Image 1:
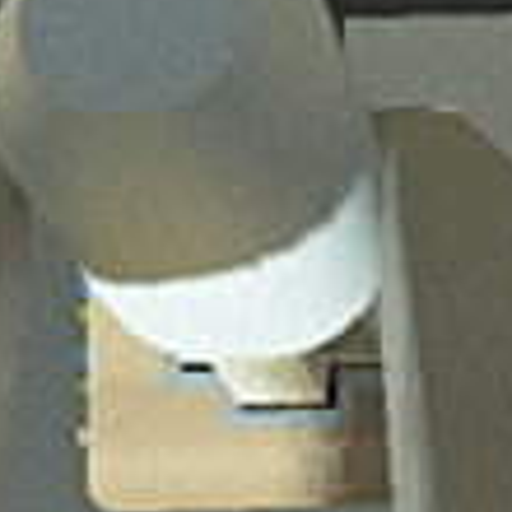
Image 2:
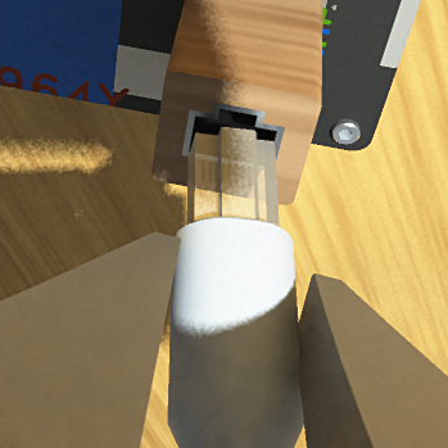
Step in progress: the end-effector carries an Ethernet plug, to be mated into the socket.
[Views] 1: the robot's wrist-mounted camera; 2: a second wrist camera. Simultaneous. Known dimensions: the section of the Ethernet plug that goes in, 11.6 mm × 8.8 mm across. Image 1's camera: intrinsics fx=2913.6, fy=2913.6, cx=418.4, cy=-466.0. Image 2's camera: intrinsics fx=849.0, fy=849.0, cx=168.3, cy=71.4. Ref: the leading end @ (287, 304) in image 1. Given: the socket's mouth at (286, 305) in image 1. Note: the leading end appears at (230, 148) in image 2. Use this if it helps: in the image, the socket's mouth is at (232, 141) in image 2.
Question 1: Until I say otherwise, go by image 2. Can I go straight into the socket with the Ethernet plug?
Not yet. Tilt the Ethernet plug's back end 7° to the left and 14° nearer to the camera, pivoting on its leading end. Turn it 3° anticlockwise, as seen from its back end. Then slide it straight in.
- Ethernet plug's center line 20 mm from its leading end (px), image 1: (227, 195)
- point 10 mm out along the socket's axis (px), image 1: (285, 298)
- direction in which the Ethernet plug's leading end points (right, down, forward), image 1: [0.11, 0.50, 0.86]
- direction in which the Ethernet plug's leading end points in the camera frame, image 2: [0.03, -0.78, 0.63]
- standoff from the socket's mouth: 2 mm
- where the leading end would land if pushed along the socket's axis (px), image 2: (231, 141)
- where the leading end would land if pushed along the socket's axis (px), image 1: (288, 305)
